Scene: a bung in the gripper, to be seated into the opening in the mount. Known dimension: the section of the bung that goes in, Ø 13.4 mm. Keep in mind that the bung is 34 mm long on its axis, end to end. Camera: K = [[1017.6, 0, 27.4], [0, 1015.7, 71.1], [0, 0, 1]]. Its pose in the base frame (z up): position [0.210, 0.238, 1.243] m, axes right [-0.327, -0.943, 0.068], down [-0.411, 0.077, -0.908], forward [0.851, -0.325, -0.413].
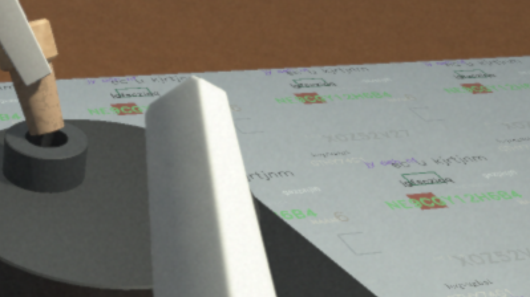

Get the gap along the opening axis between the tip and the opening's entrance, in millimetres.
3
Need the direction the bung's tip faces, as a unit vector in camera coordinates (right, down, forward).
[0.26, 0.96, 0.08]
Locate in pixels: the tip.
(47, 130)
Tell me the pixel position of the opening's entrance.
(46, 137)
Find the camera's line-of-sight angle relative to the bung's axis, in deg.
82
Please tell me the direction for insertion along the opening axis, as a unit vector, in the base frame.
[0.00, 0.00, -1.00]
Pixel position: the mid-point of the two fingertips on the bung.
(30, 61)
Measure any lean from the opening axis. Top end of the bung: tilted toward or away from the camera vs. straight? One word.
away
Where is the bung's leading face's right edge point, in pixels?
(64, 125)
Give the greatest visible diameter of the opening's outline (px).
44
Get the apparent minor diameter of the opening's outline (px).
21
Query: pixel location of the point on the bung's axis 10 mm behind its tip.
(39, 99)
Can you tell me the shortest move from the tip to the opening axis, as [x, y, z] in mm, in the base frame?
[0.0, 0.0, 0.0]
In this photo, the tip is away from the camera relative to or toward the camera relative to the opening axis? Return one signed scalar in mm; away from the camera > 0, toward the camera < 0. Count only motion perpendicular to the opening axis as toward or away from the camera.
0
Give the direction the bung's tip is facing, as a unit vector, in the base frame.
[-0.41, -0.20, -0.89]
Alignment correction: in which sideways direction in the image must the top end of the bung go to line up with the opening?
Right
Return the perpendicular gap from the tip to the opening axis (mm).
0
